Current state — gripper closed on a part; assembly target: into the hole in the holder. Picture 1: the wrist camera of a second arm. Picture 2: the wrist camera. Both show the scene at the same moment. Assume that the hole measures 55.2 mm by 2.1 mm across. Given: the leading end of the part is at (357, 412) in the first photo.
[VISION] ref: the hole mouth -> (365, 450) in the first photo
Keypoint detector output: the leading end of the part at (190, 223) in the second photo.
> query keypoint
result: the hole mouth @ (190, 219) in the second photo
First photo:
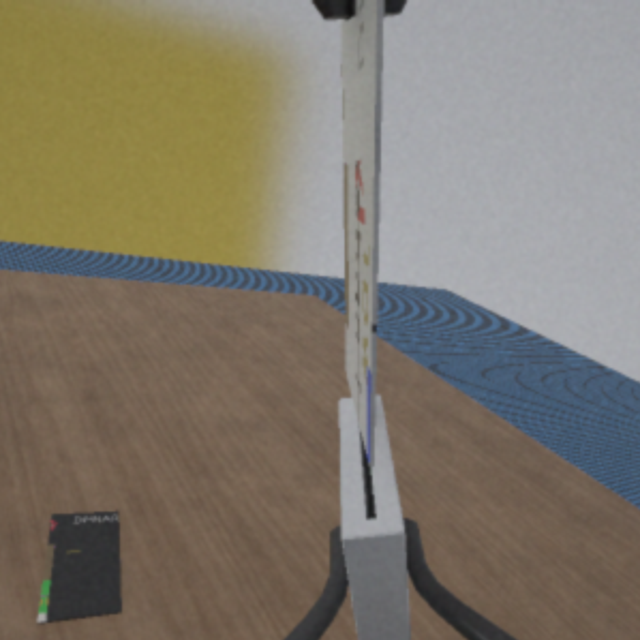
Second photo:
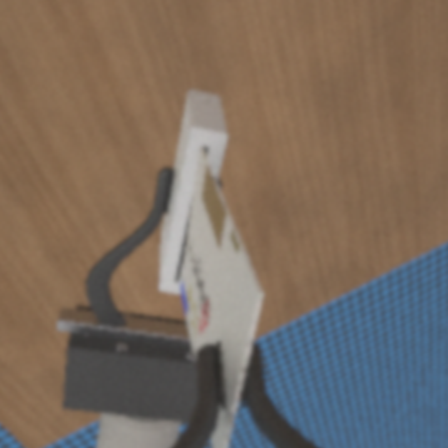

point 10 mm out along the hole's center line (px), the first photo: (361, 413)
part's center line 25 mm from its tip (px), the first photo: (357, 301)
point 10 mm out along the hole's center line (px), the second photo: (190, 233)
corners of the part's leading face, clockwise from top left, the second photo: (198, 150), (201, 150), (183, 285), (180, 285)
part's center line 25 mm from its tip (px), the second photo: (200, 259)
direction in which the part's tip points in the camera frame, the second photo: [-0.17, -0.59, 0.79]
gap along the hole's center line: 8.9 mm
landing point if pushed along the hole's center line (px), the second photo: (189, 211)
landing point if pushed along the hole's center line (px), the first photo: (361, 444)

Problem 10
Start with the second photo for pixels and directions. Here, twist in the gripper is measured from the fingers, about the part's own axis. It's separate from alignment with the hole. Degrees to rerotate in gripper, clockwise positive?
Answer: -14°

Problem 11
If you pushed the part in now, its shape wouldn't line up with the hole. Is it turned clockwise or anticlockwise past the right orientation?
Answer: It's turned anticlockwise past it.

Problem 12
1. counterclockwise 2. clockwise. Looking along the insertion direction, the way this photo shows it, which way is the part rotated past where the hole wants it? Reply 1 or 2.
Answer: 1

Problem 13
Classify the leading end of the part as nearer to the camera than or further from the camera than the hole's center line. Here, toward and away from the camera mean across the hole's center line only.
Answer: nearer

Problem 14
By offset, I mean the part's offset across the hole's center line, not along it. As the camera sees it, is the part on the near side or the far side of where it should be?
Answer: the near side

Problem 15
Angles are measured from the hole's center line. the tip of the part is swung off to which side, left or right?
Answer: left
